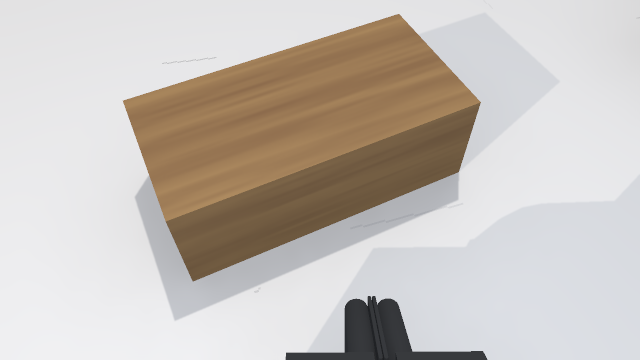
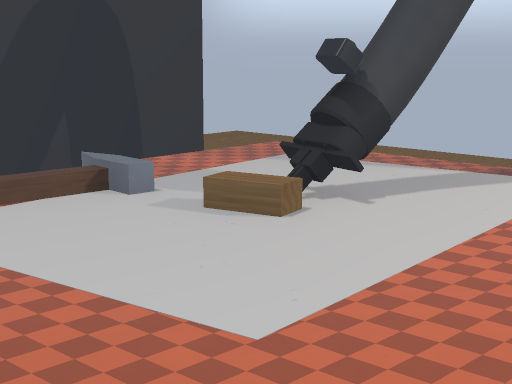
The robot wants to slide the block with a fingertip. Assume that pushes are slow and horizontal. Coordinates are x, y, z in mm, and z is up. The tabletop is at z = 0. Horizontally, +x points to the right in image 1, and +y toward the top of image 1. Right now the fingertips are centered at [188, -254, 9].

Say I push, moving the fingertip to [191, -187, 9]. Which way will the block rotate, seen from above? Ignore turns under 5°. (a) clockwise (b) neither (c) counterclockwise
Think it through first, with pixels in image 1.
The push goes from [371, 338] to [367, 118].
In image 1, it goes mostly up.
The center of mass is at [302, 138]. Projected to the push's height, it's at [303, 151].
The push's line passes right of the center of mass.
Pushing up, right of the center of mass, turns it counterclockwise.
Answer: c
